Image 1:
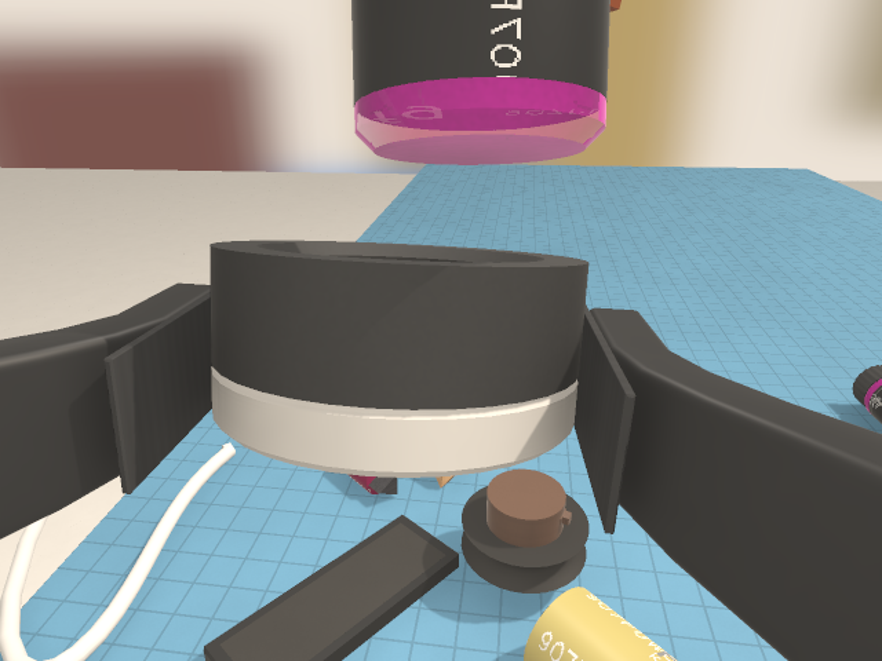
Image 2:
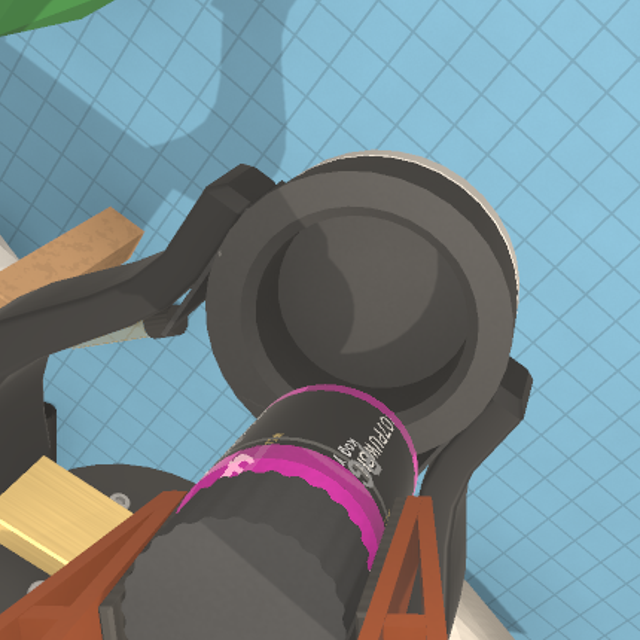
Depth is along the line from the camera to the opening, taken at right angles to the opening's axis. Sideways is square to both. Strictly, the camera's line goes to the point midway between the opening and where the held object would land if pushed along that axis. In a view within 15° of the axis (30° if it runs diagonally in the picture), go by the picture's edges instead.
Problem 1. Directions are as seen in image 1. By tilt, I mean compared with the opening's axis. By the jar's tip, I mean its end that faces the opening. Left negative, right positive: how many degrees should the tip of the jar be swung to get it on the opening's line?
-3°
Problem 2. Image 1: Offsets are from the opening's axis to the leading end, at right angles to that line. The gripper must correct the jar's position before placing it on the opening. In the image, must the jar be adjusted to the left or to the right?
To the left
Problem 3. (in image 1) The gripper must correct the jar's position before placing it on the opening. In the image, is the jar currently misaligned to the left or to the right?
To the right
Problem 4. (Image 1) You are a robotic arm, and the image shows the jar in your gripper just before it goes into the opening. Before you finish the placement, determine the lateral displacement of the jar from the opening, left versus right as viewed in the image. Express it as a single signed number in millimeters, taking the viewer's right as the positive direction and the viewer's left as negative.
+9 mm
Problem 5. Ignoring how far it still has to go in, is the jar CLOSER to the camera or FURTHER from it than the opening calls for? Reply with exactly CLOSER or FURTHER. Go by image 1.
CLOSER
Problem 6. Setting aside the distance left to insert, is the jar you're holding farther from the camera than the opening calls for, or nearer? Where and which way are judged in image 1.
Nearer
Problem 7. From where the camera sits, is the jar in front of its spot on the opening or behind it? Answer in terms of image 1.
in front
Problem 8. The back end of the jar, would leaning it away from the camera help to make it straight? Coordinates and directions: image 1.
No
